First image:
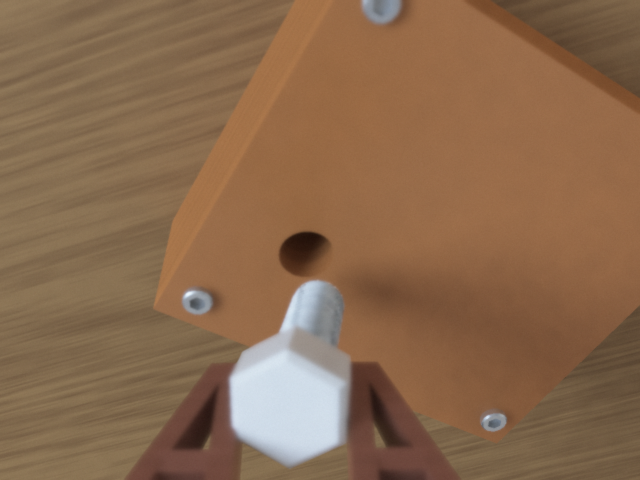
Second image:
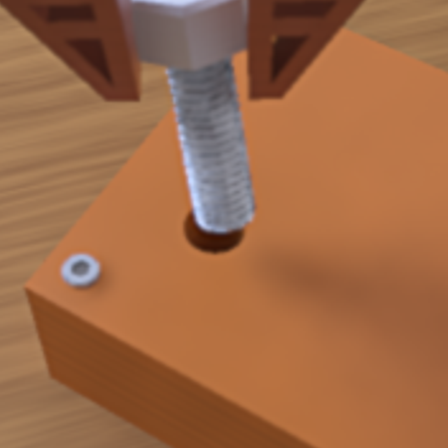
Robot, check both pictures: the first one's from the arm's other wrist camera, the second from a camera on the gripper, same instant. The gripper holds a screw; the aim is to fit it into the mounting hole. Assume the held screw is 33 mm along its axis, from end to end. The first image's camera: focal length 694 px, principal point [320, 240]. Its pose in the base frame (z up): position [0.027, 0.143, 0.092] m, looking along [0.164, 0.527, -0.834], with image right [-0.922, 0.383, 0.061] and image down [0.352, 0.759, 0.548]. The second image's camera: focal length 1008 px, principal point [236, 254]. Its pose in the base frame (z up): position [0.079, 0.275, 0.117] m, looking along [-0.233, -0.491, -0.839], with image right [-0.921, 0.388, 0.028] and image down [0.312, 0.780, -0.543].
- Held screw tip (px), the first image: [318, 303]
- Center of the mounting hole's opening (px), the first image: [306, 254]
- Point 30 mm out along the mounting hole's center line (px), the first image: [317, 393]
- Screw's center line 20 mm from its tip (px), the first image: [302, 361]
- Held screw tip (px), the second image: [226, 214]
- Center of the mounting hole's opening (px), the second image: [214, 227]
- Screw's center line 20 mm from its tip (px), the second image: [202, 81]
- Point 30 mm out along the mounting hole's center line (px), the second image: [217, 78]
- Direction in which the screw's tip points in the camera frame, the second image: [0.13, 0.76, 0.63]
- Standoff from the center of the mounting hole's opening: 8.1 mm
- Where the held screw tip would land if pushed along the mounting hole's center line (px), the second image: [224, 248]
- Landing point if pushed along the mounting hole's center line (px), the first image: [315, 272]

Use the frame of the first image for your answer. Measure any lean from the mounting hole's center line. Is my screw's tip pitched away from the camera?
Yes.

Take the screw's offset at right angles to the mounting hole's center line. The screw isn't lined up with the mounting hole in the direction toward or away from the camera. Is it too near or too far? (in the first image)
Too far

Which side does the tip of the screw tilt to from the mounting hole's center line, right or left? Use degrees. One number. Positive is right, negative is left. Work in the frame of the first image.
7.9

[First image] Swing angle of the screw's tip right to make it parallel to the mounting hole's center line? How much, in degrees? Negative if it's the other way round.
-7.9
